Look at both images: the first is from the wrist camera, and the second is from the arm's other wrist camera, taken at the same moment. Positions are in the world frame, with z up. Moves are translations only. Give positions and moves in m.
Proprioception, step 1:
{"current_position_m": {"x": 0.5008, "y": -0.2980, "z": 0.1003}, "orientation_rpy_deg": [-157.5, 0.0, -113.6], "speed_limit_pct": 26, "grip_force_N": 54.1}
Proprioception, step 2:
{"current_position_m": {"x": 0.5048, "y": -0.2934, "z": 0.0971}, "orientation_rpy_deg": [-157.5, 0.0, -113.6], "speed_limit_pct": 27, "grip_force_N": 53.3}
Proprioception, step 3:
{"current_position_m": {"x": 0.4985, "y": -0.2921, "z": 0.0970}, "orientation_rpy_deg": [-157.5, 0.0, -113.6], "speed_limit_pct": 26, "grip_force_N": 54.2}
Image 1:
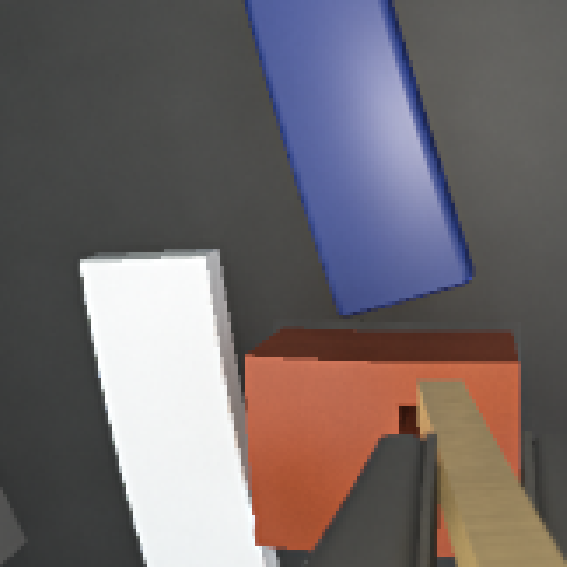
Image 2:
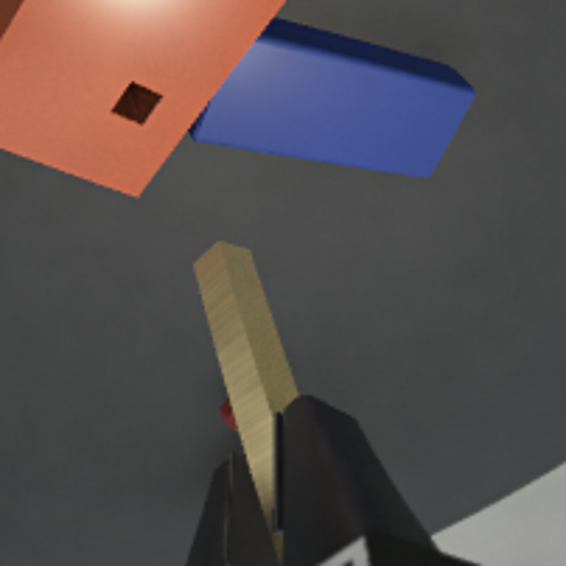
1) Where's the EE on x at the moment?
0.4985 m
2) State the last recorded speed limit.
26%
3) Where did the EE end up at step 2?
{"x": 0.5048, "y": -0.2934, "z": 0.0971}
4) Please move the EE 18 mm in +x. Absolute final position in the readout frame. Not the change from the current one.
{"x": 0.5165, "y": -0.2921, "z": 0.0970}
